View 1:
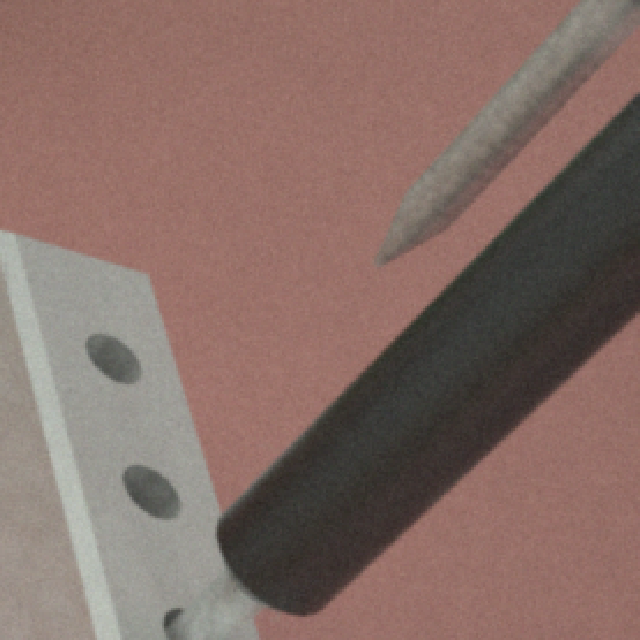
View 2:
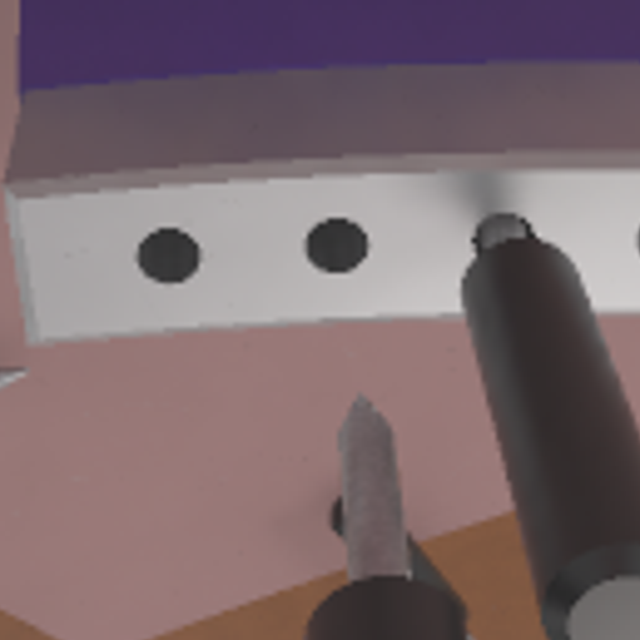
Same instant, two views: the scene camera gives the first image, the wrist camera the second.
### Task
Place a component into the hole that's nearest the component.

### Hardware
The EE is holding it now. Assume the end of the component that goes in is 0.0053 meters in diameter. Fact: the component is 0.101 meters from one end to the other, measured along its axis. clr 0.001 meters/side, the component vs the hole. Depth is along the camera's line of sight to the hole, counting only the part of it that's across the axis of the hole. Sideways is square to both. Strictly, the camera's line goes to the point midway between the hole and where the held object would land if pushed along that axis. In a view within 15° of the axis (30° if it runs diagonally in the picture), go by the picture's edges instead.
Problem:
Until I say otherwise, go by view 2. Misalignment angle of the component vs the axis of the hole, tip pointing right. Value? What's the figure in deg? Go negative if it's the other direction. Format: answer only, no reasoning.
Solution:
1
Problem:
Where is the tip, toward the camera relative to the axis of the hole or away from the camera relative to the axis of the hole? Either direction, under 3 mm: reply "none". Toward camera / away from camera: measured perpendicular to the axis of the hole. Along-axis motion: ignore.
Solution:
none
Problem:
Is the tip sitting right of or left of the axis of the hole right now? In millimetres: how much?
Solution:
0.1 mm right
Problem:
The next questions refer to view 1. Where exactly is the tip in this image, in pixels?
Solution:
(376, 265)
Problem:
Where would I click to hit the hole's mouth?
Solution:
(152, 492)
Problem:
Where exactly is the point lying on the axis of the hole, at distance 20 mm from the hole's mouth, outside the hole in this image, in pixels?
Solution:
(265, 372)
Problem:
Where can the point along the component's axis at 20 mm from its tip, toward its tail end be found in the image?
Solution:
(511, 119)
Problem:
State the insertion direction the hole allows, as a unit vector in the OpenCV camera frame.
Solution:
[-0.45, 0.62, 0.64]
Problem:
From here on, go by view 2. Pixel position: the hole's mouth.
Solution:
(336, 246)
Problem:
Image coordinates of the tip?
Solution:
(361, 396)
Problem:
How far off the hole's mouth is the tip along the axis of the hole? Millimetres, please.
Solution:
36.9 mm
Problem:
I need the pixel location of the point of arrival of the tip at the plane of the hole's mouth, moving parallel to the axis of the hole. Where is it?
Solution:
(337, 239)
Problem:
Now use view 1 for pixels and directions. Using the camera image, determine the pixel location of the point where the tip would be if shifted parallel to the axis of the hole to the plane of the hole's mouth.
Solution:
(158, 494)
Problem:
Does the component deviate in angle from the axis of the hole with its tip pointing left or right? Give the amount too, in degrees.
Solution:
1 degree right
